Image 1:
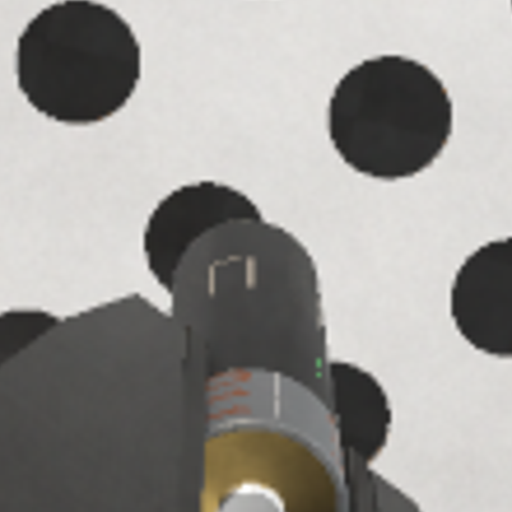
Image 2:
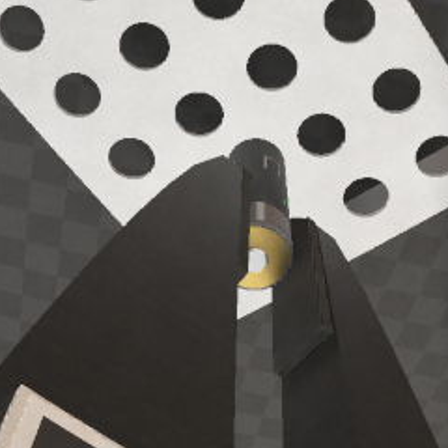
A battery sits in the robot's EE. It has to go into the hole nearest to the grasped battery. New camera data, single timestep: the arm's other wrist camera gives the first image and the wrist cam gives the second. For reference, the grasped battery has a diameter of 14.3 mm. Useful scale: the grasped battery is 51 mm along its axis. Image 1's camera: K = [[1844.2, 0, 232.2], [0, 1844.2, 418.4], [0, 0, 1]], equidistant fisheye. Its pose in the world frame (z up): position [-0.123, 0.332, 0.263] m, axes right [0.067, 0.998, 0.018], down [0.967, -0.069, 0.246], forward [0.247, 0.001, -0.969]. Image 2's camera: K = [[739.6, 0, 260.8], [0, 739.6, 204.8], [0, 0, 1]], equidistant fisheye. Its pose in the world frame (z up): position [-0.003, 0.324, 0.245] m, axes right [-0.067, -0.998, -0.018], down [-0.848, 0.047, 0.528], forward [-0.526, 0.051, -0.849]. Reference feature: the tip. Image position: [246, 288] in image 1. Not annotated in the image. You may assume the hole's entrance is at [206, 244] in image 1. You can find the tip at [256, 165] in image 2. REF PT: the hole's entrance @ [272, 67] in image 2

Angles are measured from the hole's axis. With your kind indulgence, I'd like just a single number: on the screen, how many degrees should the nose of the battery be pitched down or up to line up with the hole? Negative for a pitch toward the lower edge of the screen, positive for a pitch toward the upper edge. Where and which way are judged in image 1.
-9°
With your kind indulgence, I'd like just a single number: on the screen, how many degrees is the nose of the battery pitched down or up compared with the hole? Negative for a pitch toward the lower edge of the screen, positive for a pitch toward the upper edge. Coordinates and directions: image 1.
+9°
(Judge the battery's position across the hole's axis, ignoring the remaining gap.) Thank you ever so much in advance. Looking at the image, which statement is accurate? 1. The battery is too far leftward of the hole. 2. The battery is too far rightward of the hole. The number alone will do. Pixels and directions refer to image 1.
2
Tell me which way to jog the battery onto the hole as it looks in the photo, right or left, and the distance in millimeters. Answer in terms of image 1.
Left, 3.7 millimeters
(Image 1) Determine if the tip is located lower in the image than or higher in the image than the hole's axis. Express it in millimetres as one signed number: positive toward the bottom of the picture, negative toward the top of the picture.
-4.2
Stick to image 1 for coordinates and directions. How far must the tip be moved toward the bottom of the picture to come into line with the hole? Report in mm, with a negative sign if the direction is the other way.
4.2
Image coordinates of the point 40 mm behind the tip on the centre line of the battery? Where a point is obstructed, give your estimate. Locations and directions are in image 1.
[249, 455]
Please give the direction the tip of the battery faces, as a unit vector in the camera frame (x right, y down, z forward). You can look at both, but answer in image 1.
[0.00, -0.39, 0.92]
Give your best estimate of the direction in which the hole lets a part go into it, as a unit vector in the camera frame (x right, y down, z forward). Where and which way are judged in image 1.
[-0.02, -0.25, 0.97]
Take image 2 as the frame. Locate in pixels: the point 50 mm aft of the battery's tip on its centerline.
[254, 258]
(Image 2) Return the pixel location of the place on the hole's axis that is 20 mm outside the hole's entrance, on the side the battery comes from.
[271, 93]
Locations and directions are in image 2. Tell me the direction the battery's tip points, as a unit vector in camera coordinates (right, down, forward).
[0.00, -0.39, 0.92]
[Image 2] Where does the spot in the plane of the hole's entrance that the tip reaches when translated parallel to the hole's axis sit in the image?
[260, 80]
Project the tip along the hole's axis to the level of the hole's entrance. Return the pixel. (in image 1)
[235, 211]
